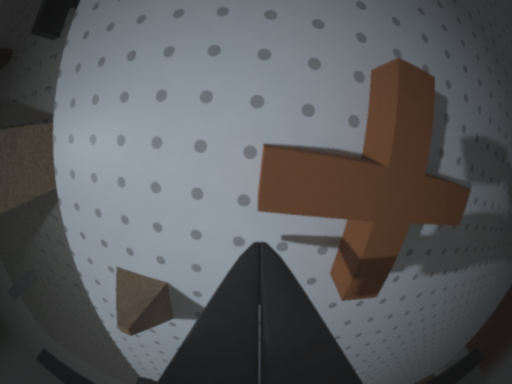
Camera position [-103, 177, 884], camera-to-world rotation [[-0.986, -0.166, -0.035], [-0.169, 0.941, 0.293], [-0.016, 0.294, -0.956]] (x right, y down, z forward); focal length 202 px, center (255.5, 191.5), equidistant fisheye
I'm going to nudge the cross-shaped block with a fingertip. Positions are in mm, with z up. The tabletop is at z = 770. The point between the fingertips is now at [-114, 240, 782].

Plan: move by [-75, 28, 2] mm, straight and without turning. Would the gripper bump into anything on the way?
Yes
